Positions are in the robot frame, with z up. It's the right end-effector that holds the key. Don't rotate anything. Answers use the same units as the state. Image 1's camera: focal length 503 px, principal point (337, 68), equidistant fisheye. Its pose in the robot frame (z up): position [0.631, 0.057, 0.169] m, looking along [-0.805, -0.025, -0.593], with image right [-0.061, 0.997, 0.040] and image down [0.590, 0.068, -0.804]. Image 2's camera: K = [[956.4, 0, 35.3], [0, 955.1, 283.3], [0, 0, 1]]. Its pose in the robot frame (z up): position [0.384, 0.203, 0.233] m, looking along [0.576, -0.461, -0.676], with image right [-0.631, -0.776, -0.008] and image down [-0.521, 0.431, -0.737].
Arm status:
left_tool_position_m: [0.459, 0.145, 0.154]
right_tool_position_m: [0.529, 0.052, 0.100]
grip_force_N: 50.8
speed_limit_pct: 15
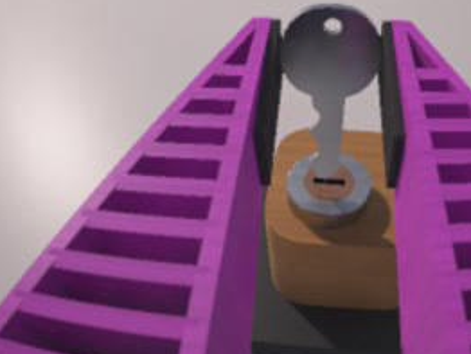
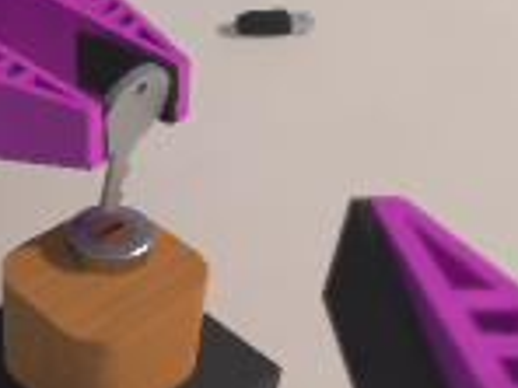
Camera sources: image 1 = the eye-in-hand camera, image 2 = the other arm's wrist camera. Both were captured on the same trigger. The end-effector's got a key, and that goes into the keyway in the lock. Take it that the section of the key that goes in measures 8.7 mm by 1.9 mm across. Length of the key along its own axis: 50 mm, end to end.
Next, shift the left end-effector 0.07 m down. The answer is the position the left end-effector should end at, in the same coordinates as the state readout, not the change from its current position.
[0.459, 0.145, 0.084]
